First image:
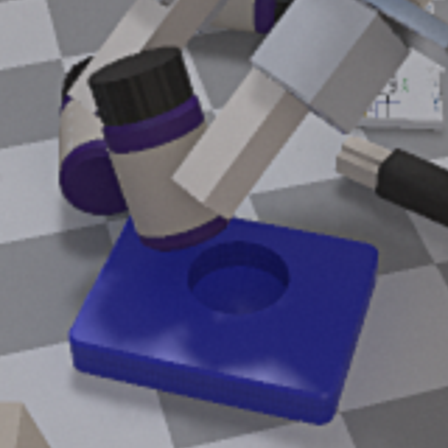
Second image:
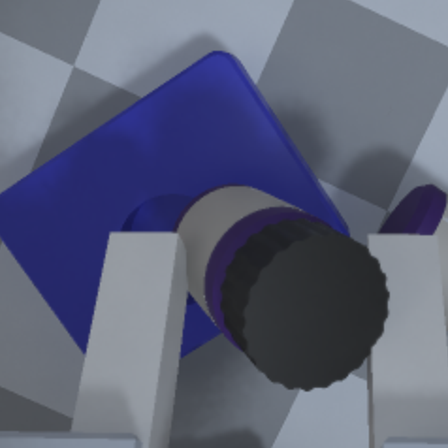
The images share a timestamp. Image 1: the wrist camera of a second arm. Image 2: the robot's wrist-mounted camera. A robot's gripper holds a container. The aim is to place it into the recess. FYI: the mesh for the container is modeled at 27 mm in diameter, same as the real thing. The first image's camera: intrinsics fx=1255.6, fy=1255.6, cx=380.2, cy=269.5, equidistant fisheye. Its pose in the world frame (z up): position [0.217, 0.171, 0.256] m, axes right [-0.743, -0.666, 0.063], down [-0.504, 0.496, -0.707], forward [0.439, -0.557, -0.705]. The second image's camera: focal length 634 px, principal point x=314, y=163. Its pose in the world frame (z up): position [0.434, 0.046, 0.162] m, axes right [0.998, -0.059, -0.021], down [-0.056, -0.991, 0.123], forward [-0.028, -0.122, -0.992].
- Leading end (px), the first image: x=189, y=231
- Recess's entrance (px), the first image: x=238, y=276
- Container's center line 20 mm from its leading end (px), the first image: x=167, y=164
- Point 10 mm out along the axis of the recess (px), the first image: x=237, y=250
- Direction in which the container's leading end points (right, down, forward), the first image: [0.25, 0.87, 0.42]
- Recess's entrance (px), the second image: x=174, y=250
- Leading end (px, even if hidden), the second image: x=227, y=241
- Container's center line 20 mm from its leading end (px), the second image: x=257, y=264
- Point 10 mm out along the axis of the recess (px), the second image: x=164, y=262
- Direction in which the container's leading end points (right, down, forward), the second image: [-0.42, -0.12, 0.90]
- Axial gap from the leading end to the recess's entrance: 9.8 mm
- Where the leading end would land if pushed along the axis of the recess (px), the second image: x=233, y=231
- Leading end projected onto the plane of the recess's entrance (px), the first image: x=191, y=257
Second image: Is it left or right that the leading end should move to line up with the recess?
Left
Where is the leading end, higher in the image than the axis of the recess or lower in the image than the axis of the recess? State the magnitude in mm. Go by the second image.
4.9 mm higher
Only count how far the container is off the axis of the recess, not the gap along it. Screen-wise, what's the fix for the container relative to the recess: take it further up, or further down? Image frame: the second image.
Take it further down on the screen.
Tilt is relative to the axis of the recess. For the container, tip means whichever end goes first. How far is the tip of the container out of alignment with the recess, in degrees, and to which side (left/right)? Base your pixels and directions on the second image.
26.3 degrees, left
